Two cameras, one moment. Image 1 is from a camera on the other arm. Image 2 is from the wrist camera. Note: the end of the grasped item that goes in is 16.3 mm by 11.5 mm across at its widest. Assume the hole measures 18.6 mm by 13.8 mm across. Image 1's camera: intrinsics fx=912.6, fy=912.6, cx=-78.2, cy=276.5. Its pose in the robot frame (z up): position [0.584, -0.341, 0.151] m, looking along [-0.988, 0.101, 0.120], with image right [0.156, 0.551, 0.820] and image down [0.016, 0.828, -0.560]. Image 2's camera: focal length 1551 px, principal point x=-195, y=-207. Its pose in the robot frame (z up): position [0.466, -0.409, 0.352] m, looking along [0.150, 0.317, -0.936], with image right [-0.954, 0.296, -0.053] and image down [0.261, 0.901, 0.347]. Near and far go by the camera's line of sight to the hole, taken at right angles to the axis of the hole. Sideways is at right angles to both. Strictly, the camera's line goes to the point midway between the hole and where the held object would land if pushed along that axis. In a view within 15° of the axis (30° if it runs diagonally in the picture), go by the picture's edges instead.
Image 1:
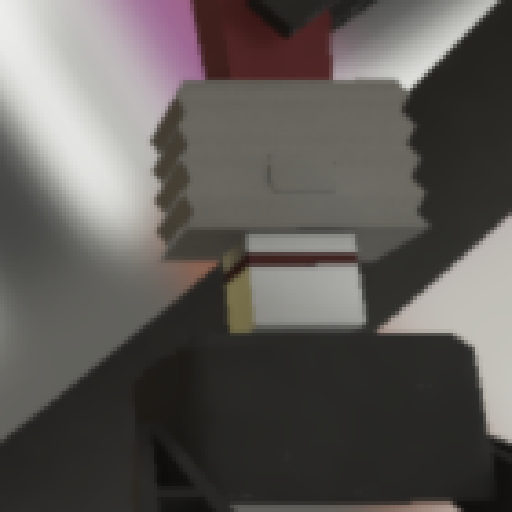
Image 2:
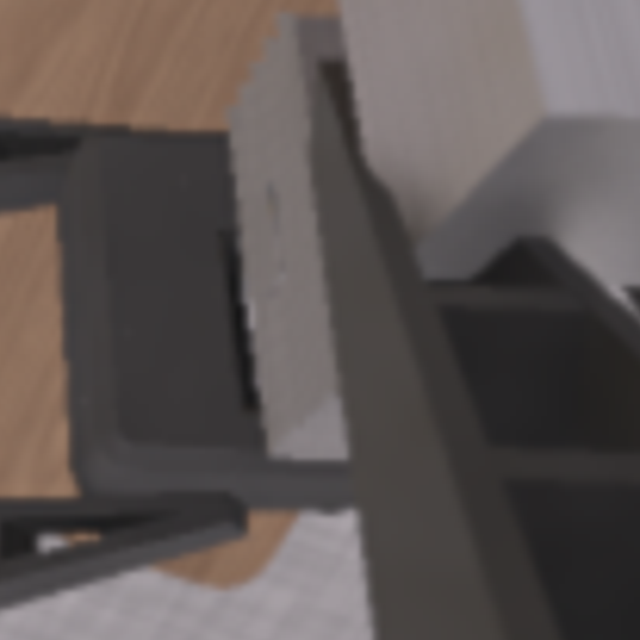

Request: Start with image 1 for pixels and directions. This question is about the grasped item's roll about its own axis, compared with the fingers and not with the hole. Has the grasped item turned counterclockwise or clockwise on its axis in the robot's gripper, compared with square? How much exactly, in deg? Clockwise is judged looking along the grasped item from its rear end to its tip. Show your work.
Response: Across its tip, its midline runs from x=245, y=334 to x=346, y=334
Square in the fingers, that would run from x=245, y=334 to x=346, y=334
So it's rolled about 0°
Final answer: 0°
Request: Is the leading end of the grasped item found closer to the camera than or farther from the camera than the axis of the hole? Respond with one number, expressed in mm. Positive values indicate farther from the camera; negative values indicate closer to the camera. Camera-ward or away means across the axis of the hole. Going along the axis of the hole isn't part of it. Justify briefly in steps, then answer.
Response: Image 1: tip at x=295, y=334, hole at x=293, y=360
Image 2: tip at x=298, y=314, hole at x=296, y=320
Let g be the gap along the axis, d the offset away from image 1's camera, and s the offset to the right in image 1
s ≈ 0.8 mm
In image 1 it looks 4.0 mm out along the axis: 0.99 g - 0.16 d = 4.0
In image 2 it looks -0.3 mm across the axis (right is positive): 0.92 d + 0.4 s = -0.3
Solving: g = 3.9 mm, d = -0.7 mm
Final answer: -0.7
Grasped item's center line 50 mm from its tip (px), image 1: x=263, y=42
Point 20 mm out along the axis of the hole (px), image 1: x=279, y=236
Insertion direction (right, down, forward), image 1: [0.00, 0.96, -0.26]
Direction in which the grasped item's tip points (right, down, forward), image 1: [0.00, 0.97, -0.26]
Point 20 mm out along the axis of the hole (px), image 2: x=349, y=263
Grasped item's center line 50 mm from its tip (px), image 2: x=457, y=136
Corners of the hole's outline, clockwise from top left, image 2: x=225, y=236, x=345, y=241, x=372, y=410, x=245, y=405
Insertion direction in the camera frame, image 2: [0.00, 0.57, 0.82]
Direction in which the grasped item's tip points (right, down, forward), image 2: [0.00, 0.57, 0.82]
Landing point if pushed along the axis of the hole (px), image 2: x=289, y=324
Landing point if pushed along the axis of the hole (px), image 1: x=298, y=359
